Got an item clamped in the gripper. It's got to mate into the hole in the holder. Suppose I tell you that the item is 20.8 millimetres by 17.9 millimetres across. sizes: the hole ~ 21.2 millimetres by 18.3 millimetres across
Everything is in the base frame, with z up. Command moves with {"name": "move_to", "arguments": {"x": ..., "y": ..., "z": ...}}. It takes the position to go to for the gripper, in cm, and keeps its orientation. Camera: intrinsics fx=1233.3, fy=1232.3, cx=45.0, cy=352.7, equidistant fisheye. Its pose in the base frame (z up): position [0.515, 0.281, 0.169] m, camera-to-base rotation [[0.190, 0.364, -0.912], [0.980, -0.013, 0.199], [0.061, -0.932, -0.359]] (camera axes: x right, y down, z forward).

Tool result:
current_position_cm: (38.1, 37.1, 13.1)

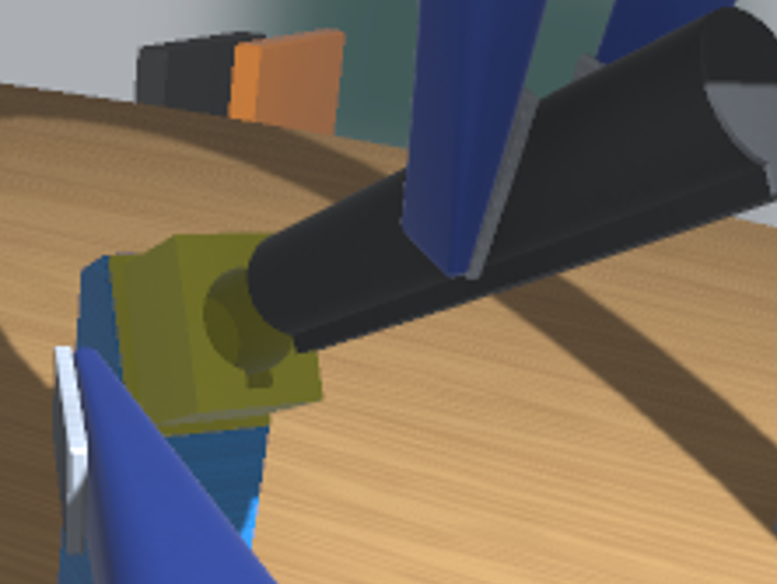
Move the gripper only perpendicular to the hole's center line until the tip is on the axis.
{"name": "move_to", "arguments": {"x": 38.4, "y": 36.7, "z": 12.7}}
